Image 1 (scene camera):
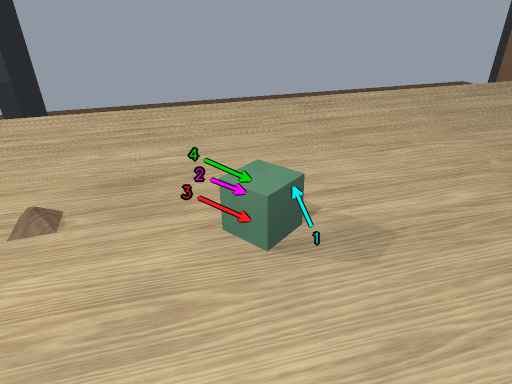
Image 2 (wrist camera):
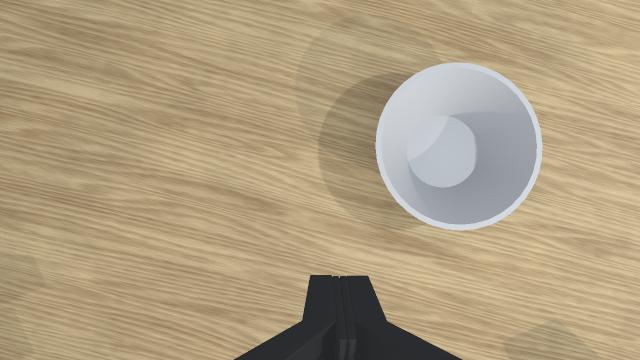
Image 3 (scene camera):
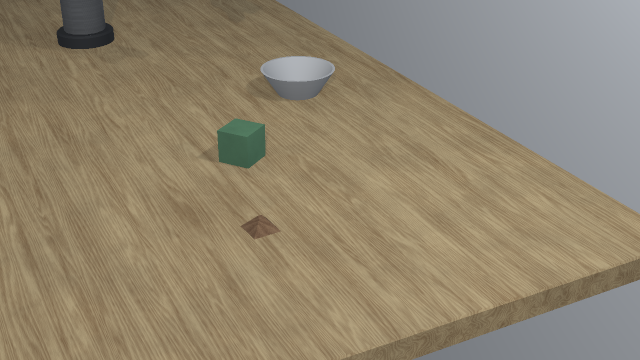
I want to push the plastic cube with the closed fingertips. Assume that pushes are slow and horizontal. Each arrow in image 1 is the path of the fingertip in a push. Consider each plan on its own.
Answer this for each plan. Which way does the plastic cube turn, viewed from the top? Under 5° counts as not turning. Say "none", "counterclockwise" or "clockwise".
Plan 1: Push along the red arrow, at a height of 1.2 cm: counterclockwise
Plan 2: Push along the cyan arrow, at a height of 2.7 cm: counterclockwise
